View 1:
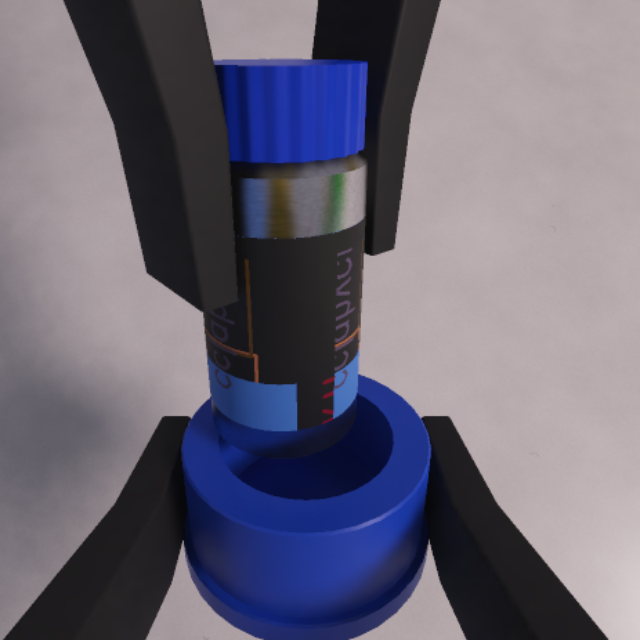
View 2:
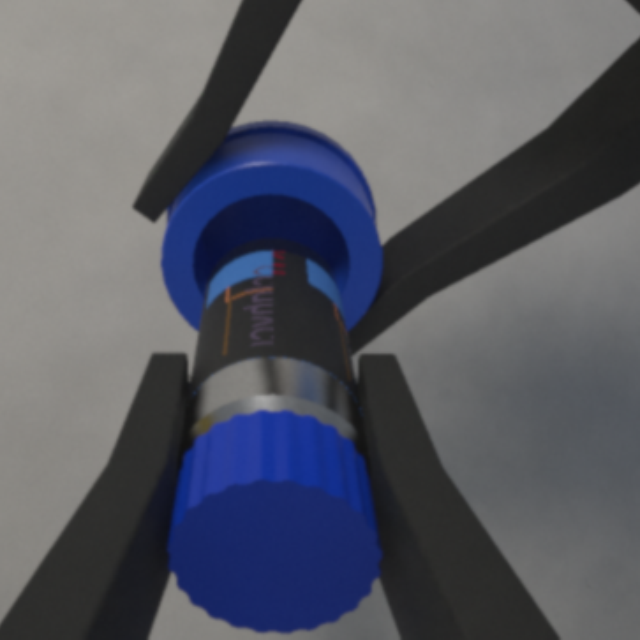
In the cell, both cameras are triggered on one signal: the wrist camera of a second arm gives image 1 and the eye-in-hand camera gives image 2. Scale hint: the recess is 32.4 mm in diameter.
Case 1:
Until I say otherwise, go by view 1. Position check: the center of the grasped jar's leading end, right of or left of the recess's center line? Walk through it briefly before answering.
Leading end at [284, 416], recess at [306, 432]
Gap along the axis ≈ 0.1 mm
Pushed straight in, it lands at [284, 416]
Its miss has a component of 21.0 px left
Scale that way ≈ 5.24 px/mm
Offset = 21.0 / 5.24 = 4.0 mm
So: left
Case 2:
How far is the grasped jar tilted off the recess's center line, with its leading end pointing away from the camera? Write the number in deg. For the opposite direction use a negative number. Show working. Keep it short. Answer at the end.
If it were straight, the grasped jar would be seen about 52° from end-on
It's seen about 52° from end-on
Its tail end leans 52 - 52 = 0°
So: 0
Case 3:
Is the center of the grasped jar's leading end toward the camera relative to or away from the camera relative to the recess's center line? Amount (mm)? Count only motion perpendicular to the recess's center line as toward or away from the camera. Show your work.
View 1: leading end at [284, 416], recess at [306, 432]
View 2: leading end at [272, 292], recess at [270, 266]
Let g be the gap along the axis, d the offset away from view 1's camera, and s the offset to the right in view 1
s ≈ -4.0 mm
In view 1 it looks 3.1 mm out along the axis: 0.77 g + 0.64 d + 0.02 s = 3.1
In view 2 it looks 0.3 mm across the axis (right is positive): -0.62 d - 0.79 s = 0.3
Solving: g = 0.3 mm, d = 4.6 mm
So: 4.6 mm away
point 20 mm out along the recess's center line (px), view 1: [306, 339]
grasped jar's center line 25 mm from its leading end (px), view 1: [282, 300]
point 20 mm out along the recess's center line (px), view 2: [271, 320]
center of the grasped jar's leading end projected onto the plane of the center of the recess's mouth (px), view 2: [272, 292]
